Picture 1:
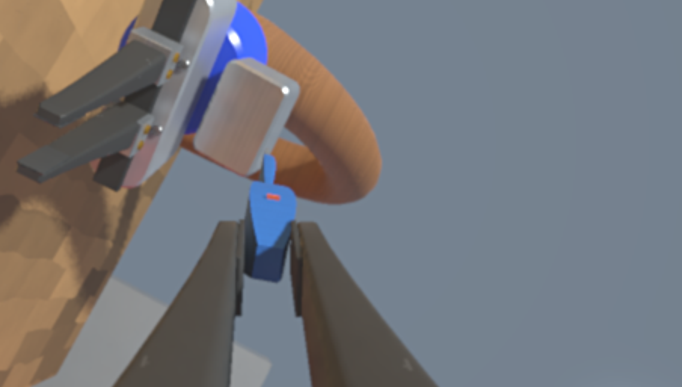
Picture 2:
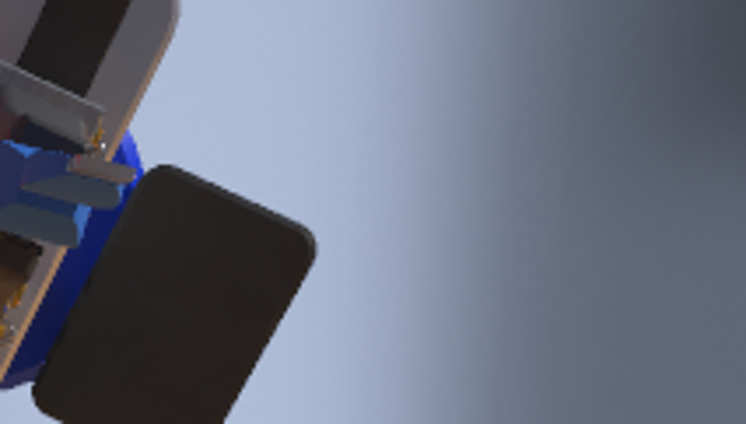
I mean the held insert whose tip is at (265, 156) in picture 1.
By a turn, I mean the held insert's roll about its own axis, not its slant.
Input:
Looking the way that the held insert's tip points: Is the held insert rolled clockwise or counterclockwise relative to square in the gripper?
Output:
Clockwise
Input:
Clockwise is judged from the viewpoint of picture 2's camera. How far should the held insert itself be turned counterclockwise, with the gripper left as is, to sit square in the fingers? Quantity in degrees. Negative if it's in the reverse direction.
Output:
-10
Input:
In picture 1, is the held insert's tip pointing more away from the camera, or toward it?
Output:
Away
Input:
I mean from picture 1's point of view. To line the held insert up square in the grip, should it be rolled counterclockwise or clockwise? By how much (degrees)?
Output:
10° counterclockwise
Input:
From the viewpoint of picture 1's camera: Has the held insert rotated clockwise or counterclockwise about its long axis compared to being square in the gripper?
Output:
Clockwise
